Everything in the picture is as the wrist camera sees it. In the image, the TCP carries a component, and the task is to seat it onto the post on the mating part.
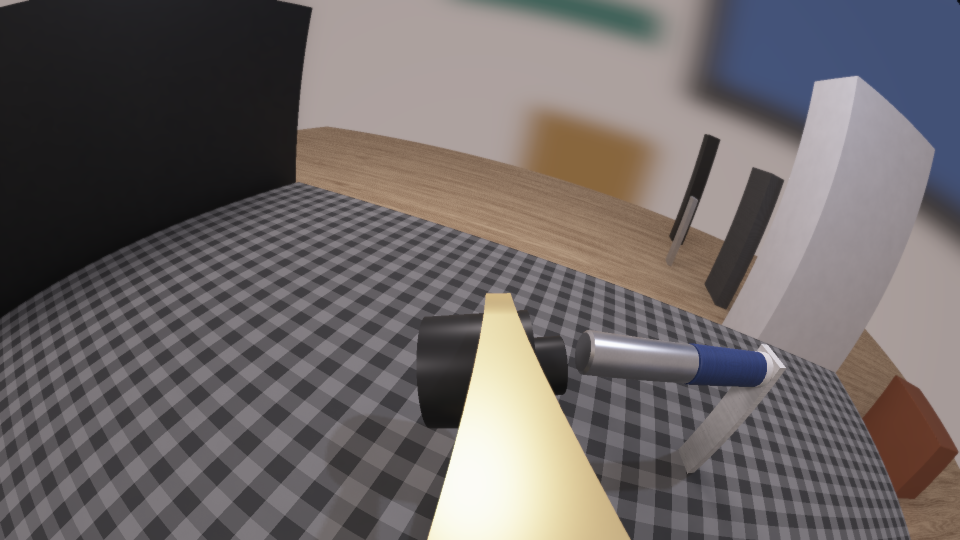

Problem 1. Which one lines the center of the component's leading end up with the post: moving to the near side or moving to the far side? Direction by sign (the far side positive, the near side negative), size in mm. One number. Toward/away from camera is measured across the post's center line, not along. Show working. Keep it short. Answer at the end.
Leading end at (561, 365), post at (582, 351)
Gap along the axis ≈ 6.5 mm
Pushed straight on, it lands at (575, 366)
Its miss has a component of 5.3 px to the far side
Scale that way ≈ 0.88 px/mm
Offset = 5.3 / 0.88 = 6.0 mm
Answer: -6.0

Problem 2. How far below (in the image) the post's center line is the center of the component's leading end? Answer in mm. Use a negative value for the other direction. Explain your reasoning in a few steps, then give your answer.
Leading end at (561, 365), post at (582, 351)
Gap along the axis ≈ 6.5 mm
Pushed straight on, it lands at (575, 366)
Its miss has a component of 15.7 px toward the bottom of the picture
Scale that way ≈ 2.29 px/mm
Offset = 15.7 / 2.29 = 6.9 mm
Answer: 6.9

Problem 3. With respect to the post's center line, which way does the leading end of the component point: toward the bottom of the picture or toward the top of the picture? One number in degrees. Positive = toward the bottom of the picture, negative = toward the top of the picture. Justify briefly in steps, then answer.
Leading end at (561, 365)
50 mm back along its center line: (446, 371)
If it were straight, that would be at (447, 347)
The difference has a component of 24.7 px toward the bottom of the picture
At about 2.33 px/mm, that's 24.7 / 2.33 = 10.6 mm
Its tail end leans asin(10.6 / 50) = 12° that way, so its leading end points toward the top of the picture
Answer: -12

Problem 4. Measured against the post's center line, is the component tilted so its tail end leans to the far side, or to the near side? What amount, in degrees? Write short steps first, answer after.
If it were straight, the component would be seen about 70° from end-on
It's seen about 79° from end-on
Its tail end leans 79 - 70 = 9° to the far side, so its leading end points to the near side
Answer: far side, 9°

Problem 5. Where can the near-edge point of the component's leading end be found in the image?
(568, 367)

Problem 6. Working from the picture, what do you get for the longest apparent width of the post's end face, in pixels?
39 px

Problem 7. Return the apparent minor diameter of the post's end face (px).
15 px

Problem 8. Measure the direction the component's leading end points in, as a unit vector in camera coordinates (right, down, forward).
[1.00, -0.06, -0.03]
